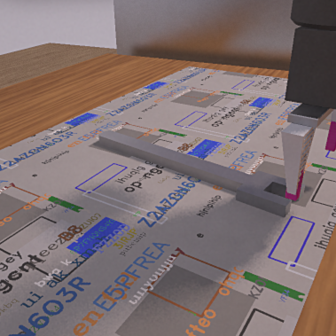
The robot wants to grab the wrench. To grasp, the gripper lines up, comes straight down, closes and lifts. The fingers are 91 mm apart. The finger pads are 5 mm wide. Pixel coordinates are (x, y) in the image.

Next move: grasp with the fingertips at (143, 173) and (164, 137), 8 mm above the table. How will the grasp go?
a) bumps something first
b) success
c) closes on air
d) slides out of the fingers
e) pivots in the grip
e
